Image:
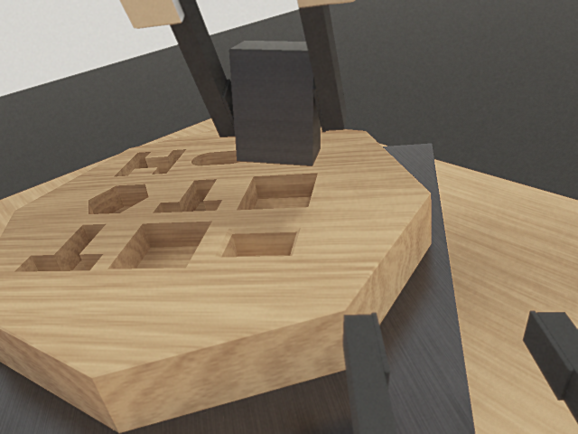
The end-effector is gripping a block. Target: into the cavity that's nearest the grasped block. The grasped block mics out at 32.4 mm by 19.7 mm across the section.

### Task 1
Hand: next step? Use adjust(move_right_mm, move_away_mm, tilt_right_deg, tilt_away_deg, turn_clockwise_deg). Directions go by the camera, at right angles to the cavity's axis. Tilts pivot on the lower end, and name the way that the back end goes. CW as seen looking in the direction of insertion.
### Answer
adjust(-16.6, 2.9, -8, -2, -2)

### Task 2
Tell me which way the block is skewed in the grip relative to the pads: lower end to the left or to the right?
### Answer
left

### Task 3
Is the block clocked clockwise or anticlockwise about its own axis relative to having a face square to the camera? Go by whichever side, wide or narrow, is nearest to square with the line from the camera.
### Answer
clockwise

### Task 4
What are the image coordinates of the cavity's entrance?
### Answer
(258, 241)

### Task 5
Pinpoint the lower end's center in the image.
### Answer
(279, 155)

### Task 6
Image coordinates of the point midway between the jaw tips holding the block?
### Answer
(282, 126)

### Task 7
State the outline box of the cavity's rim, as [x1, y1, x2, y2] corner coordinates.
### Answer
[219, 228, 296, 254]

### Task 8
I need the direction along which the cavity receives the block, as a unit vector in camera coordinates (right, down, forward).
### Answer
[0.15, 0.85, 0.50]

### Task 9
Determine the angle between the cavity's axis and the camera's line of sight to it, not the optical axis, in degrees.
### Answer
57.6

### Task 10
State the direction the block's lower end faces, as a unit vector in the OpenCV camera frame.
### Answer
[0.02, 0.88, 0.47]

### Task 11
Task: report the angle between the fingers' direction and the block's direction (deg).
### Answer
26.9

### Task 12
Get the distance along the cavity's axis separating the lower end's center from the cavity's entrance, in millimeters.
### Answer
43

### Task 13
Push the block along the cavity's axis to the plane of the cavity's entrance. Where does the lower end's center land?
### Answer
(293, 237)

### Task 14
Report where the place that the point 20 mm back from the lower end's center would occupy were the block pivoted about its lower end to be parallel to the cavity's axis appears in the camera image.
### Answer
(271, 111)
